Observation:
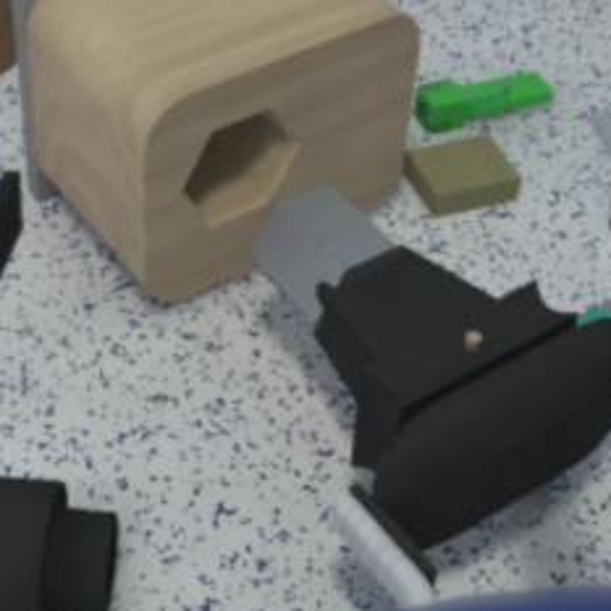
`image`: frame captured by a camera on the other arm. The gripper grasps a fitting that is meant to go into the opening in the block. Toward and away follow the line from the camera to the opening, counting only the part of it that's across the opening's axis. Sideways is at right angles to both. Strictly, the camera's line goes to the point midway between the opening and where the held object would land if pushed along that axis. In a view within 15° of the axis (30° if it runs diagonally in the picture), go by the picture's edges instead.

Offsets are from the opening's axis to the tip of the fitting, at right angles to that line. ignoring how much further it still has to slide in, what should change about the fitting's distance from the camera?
make it closer
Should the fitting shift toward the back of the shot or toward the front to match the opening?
Toward the front
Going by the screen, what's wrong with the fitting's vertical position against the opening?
It's low
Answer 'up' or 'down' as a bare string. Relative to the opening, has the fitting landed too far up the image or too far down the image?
down
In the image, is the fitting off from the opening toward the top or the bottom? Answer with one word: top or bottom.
bottom
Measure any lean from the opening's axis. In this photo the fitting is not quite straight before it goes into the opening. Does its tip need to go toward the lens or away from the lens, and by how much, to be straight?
Toward the lens, 2°
